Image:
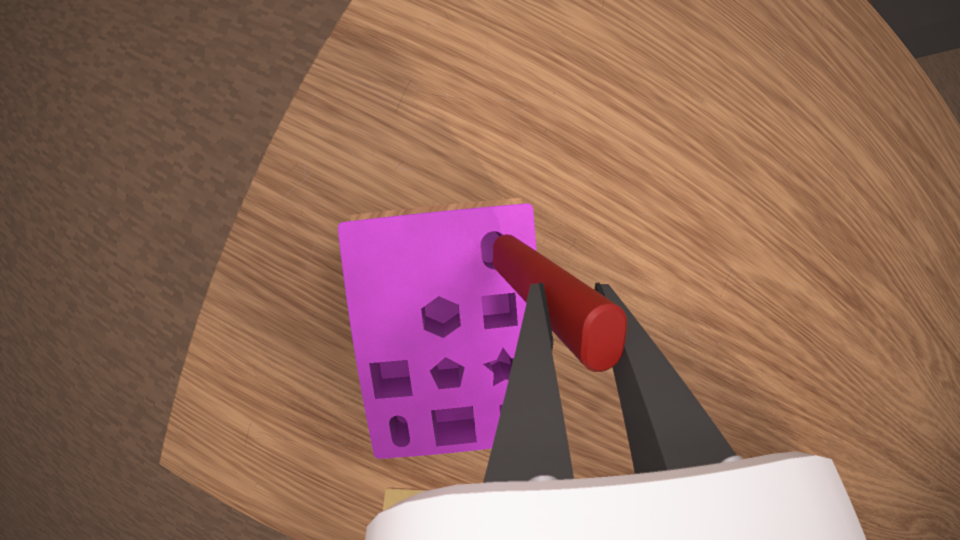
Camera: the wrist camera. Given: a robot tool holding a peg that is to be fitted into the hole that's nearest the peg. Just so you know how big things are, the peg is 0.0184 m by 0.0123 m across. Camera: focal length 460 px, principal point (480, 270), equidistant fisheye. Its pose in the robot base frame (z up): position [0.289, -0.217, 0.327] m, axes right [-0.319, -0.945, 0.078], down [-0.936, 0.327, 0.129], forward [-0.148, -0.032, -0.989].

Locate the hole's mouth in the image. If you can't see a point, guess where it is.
(494, 250)
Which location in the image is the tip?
(505, 253)
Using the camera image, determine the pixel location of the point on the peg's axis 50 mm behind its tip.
(540, 283)
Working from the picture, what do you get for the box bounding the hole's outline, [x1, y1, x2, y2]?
[481, 231, 507, 269]
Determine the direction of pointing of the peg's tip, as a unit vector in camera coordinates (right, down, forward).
[-0.19, -0.24, 0.95]
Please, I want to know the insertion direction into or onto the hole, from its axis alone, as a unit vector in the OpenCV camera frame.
[-0.08, -0.13, 0.99]
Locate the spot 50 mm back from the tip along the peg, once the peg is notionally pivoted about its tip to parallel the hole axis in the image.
(524, 267)
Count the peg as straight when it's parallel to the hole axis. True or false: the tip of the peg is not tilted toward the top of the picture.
False
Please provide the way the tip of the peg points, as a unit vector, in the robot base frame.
[0.14, 0.07, -0.99]
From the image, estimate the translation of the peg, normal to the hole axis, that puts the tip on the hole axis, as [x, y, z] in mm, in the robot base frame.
[0.8, 2.8, 0.0]
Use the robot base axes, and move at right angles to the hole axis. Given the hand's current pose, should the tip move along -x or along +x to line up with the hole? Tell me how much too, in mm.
+x, 1 mm
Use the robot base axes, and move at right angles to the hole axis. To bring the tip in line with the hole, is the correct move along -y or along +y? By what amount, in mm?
+y, 3 mm
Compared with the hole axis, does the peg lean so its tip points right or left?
Left
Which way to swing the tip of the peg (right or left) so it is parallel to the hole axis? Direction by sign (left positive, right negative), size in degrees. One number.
-6.5
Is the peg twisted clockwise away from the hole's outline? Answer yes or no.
Yes
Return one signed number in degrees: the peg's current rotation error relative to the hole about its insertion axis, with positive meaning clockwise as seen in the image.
4.9
